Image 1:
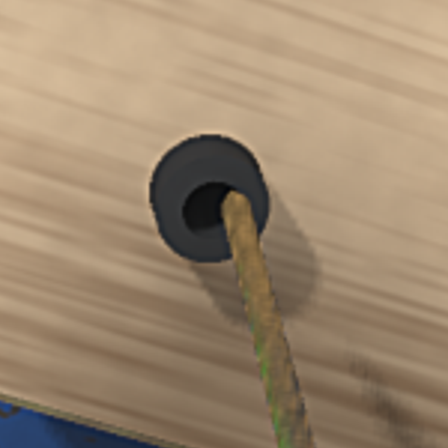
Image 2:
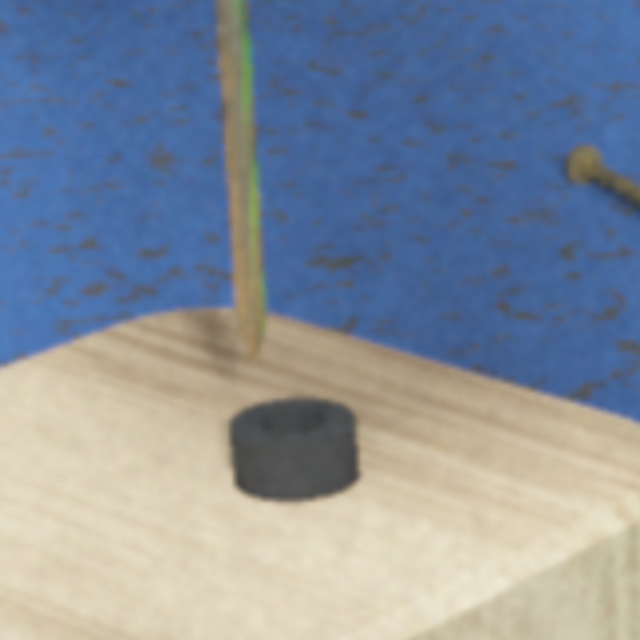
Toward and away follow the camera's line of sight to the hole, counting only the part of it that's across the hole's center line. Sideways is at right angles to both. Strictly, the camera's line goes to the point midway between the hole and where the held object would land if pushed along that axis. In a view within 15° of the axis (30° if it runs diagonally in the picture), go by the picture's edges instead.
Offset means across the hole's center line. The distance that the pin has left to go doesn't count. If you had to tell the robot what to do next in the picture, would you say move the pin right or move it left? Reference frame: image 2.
I'd say move it right.

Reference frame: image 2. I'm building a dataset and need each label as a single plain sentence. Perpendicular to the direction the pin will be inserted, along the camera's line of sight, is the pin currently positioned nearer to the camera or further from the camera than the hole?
It is positioned nearer to the camera.

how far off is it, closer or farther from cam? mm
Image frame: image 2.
closer, 3.4 mm

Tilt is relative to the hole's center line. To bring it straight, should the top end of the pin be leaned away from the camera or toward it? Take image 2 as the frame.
Lean it 4 degrees away from the camera.
